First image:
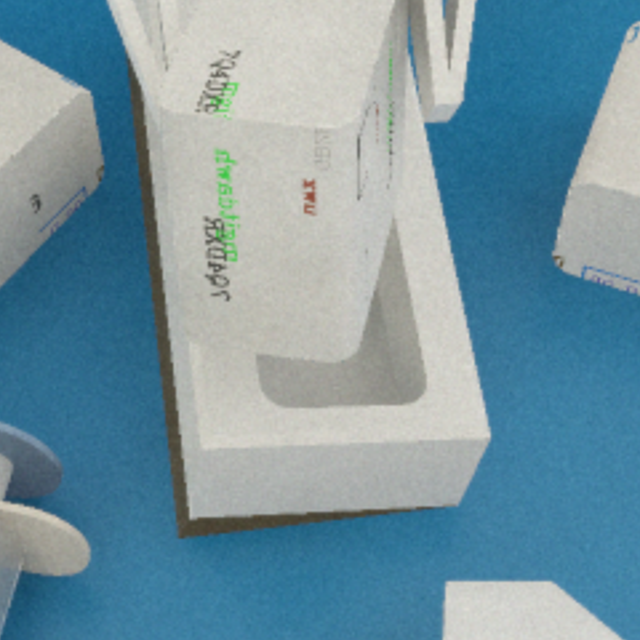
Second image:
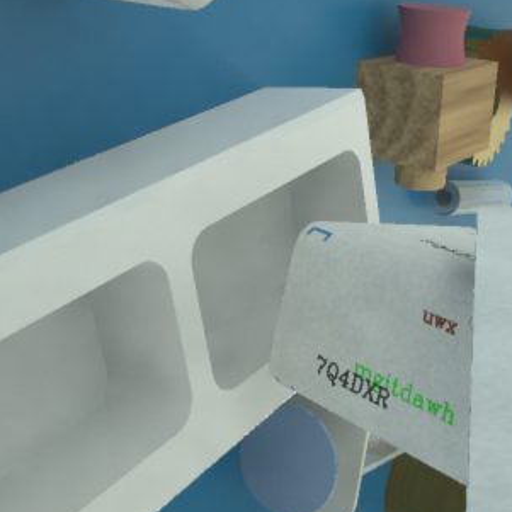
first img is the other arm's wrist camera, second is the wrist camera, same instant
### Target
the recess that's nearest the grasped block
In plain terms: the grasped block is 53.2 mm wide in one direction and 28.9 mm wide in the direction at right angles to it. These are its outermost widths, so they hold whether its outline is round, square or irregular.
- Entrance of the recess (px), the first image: (326, 279)
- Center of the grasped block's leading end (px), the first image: (298, 249)
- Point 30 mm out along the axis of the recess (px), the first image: (355, 167)
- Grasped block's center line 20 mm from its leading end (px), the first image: (295, 150)
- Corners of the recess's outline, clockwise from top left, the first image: (228, 162), (384, 162), (431, 403), (263, 409)
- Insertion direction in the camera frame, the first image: [-0.15, 0.45, 0.88]
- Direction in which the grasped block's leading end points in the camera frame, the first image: [0.02, 0.63, 0.77]
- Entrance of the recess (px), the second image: (294, 261)
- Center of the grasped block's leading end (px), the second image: (382, 298)
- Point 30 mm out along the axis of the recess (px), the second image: (436, 276)
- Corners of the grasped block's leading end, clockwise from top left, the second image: (298, 220), (480, 227), (447, 358), (262, 384)
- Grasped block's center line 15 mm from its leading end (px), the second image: (444, 324)
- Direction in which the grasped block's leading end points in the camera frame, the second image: [-0.74, -0.28, 0.61]
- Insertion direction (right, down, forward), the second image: [-0.87, -0.07, 0.48]
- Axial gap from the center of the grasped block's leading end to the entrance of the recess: 15.3 mm
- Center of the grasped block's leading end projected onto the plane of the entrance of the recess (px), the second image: (314, 289)
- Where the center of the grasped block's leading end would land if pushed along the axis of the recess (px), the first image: (286, 303)
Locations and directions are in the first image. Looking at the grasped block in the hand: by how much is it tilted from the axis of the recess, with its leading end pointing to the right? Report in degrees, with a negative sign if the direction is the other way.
12
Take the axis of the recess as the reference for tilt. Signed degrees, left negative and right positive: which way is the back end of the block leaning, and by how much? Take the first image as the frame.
-12°
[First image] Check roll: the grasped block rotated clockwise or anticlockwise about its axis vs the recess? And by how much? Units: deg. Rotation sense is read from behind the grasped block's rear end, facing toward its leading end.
Clockwise, 20°
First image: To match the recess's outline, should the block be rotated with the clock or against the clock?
against
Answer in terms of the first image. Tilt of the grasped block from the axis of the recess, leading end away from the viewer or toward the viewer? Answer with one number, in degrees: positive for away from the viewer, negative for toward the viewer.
-11
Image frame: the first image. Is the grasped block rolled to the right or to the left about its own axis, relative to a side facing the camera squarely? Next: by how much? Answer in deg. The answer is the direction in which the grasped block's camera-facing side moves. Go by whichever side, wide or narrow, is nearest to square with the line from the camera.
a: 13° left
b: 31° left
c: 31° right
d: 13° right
a
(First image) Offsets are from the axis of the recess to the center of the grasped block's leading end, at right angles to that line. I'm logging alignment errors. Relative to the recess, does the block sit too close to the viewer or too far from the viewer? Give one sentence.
It sits too close to the viewer.
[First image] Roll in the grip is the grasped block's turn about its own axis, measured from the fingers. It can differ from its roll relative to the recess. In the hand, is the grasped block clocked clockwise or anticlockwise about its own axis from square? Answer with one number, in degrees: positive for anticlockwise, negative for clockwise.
-20
